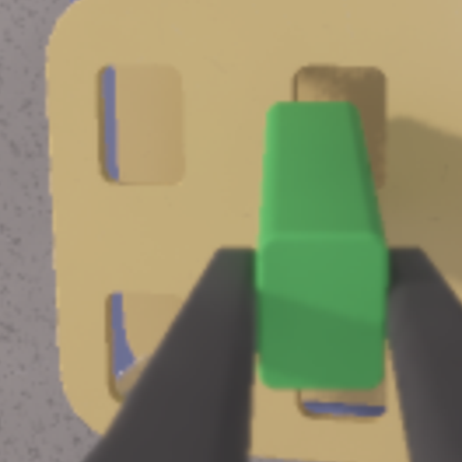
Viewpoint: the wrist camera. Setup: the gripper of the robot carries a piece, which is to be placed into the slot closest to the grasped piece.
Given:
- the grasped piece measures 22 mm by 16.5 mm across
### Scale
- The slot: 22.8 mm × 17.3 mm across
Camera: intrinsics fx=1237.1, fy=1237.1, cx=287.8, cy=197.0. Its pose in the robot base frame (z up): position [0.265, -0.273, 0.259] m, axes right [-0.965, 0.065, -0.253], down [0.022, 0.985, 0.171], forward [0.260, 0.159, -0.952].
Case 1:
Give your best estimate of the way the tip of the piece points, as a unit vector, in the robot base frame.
[0.24, -0.17, -0.96]
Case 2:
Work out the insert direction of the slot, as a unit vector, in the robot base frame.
[0.00, 0.00, -1.00]
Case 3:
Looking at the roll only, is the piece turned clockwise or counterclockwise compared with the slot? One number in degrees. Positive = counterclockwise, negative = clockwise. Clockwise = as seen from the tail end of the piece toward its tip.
-1.8
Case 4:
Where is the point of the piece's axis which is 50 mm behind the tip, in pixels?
(319, 267)
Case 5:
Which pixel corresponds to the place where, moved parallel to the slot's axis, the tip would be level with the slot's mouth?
(318, 156)
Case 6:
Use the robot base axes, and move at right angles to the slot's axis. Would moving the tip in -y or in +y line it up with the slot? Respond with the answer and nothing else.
-y
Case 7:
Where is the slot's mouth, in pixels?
(339, 129)
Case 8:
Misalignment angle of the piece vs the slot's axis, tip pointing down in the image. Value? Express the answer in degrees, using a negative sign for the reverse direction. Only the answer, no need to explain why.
-8.8
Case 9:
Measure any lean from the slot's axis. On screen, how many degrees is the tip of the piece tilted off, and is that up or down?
8.8°, up
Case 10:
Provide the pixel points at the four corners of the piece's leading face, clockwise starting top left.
(269, 104), (356, 104), (354, 215), (269, 215)
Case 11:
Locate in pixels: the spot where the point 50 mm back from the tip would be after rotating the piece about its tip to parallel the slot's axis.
(228, 212)
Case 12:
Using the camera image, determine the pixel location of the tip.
(312, 160)
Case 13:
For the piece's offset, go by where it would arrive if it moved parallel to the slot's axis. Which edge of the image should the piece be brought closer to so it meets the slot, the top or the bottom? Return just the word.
top
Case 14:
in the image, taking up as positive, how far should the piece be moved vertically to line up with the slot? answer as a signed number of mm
+5 mm
